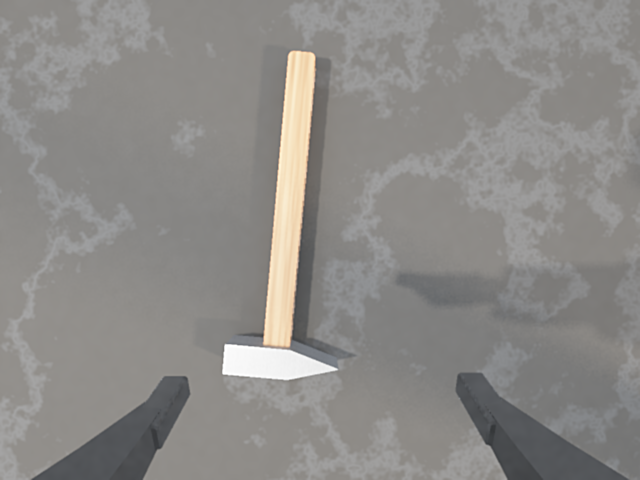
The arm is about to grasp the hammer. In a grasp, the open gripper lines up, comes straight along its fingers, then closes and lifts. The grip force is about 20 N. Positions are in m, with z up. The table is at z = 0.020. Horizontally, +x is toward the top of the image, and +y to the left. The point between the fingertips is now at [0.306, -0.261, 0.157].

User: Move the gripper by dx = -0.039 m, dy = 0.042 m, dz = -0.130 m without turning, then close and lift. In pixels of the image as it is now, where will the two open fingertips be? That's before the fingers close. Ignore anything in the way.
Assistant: [207, 351] and [327, 350]

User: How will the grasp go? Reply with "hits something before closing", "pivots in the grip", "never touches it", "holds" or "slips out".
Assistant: hits something before closing
